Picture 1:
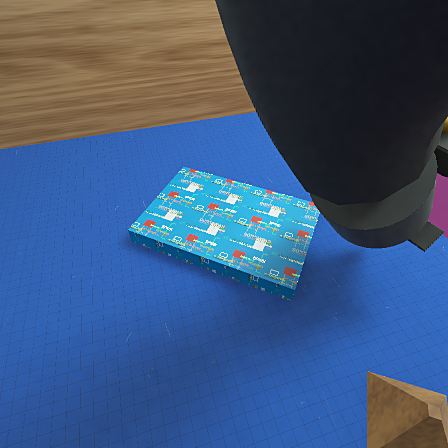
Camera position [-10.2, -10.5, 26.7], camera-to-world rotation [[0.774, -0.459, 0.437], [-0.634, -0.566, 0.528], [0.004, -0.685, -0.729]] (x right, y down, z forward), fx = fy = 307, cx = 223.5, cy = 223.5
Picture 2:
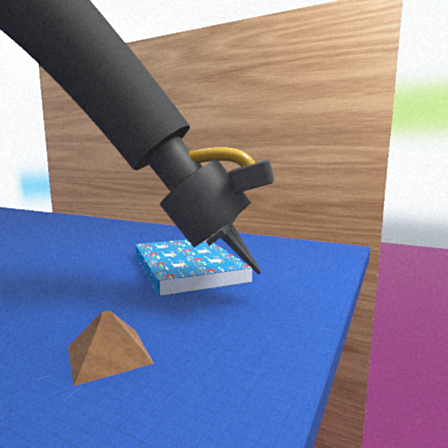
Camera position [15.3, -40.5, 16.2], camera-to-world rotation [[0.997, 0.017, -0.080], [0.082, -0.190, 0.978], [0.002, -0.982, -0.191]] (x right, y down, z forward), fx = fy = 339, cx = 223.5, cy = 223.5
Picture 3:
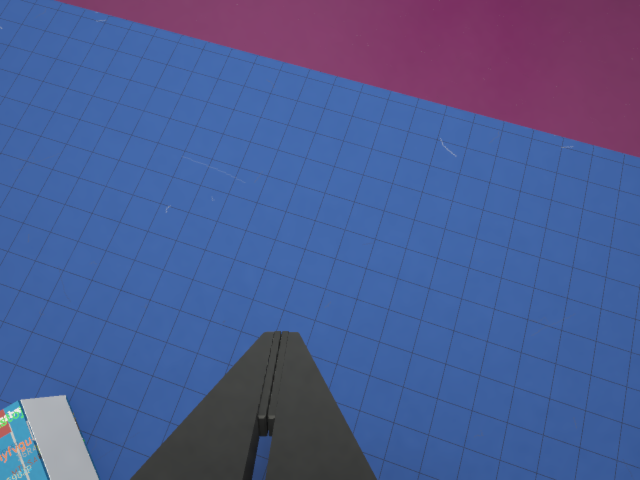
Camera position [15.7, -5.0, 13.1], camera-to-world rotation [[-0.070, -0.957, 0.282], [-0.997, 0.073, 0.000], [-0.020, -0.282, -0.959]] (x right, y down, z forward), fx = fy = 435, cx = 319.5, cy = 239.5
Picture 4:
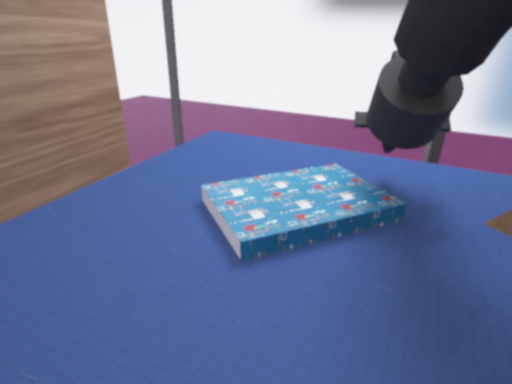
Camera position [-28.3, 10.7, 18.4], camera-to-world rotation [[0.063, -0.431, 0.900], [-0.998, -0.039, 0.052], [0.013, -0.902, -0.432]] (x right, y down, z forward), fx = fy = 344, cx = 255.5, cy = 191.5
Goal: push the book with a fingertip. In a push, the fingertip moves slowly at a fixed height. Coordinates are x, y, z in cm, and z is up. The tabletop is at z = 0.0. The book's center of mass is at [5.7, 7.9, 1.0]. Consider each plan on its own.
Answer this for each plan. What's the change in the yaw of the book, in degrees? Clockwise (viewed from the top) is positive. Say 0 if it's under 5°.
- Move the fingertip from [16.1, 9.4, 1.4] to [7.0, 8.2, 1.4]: 0
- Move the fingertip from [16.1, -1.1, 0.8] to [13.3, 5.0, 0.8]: -12
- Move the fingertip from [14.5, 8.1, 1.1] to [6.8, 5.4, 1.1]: 27
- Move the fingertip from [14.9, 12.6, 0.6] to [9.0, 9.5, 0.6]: 0
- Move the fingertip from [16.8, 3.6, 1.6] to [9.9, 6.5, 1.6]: 15
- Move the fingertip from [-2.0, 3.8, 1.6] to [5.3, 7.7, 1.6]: 0
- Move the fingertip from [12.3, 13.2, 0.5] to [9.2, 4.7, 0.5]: 31
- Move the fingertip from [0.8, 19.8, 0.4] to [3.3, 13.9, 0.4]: 0
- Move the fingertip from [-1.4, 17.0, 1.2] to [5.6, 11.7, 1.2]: 10
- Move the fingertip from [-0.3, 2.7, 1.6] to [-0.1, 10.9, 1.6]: 15
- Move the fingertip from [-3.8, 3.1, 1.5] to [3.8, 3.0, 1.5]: -13
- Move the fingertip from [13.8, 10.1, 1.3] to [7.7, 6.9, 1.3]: 16
